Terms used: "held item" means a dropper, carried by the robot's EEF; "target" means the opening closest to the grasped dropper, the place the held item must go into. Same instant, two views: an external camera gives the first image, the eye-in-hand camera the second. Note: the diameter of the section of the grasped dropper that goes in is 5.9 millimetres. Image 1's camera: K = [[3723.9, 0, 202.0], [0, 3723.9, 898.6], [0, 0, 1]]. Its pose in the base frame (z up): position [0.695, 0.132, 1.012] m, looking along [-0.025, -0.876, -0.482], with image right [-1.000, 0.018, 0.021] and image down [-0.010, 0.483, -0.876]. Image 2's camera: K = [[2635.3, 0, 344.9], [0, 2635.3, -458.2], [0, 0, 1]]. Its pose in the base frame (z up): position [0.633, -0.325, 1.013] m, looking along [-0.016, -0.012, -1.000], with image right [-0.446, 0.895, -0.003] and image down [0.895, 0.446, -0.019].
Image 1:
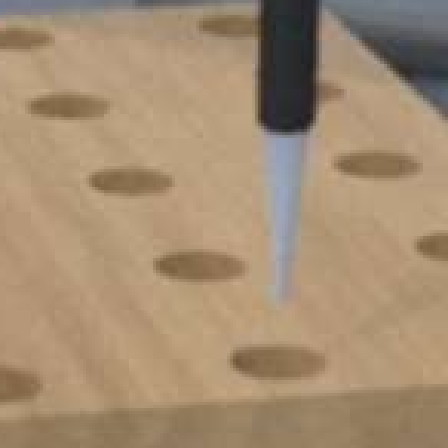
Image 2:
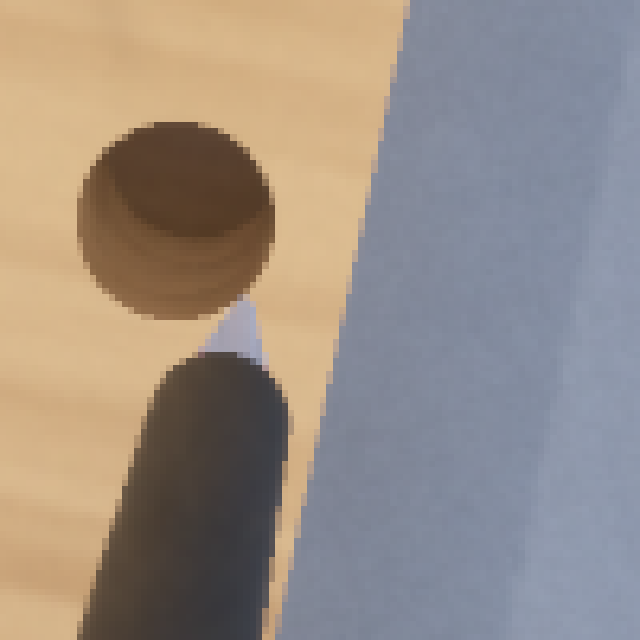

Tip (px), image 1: (280, 299)
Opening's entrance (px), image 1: (278, 362)
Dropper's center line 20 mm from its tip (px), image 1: (285, 142)
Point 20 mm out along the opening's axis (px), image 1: (283, 210)
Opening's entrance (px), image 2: (175, 220)
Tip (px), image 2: (244, 307)
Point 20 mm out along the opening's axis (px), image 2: (152, 304)
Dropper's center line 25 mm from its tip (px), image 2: (215, 437)
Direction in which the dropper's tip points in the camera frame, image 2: [0.02, 0.03, 1.00]
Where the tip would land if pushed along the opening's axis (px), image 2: (250, 263)
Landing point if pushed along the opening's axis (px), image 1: (278, 377)
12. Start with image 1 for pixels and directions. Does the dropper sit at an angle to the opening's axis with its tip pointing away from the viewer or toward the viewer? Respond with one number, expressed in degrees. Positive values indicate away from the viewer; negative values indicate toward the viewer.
-1.0
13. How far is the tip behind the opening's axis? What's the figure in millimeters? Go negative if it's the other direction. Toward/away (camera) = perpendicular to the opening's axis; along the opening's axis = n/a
-5.5
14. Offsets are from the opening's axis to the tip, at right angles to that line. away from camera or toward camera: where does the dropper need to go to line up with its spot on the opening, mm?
away from camera, 5.5 mm
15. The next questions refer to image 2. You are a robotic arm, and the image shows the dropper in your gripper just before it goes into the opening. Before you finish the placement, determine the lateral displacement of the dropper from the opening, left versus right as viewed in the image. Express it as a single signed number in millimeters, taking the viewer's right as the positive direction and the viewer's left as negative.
+4.8 mm
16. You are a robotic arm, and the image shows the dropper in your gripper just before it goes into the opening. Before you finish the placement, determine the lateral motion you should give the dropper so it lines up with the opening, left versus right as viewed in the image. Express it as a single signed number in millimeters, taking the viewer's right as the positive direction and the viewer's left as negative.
-4.8 mm
